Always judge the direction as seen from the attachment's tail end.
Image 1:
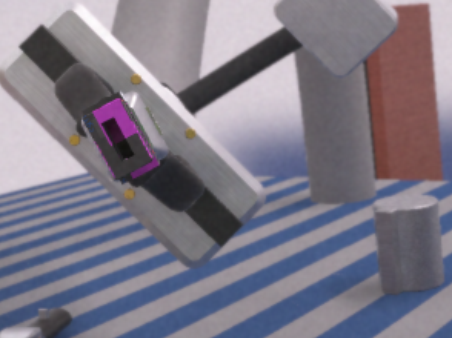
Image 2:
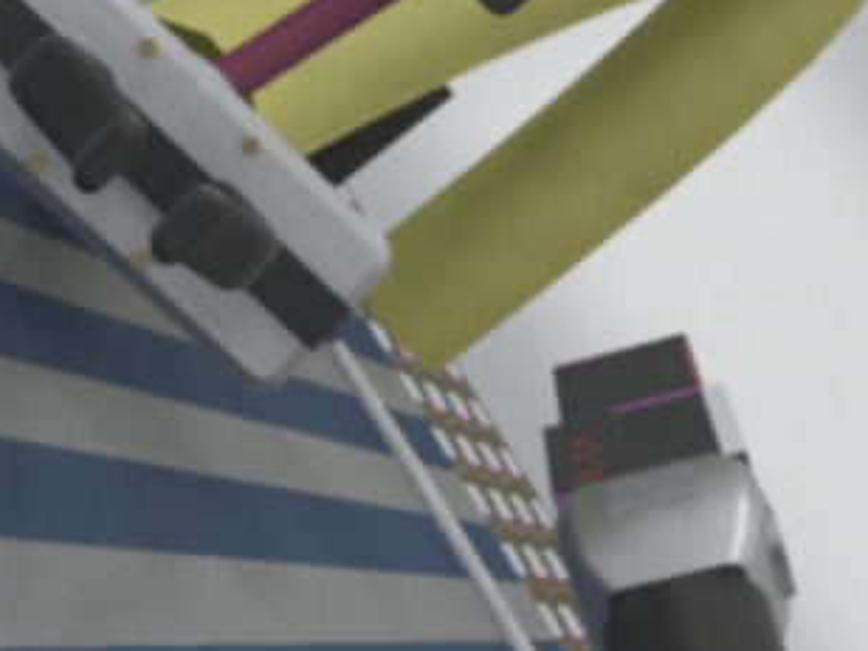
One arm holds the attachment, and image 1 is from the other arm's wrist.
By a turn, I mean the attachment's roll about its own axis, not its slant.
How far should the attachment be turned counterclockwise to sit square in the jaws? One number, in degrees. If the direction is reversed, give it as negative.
-16.7
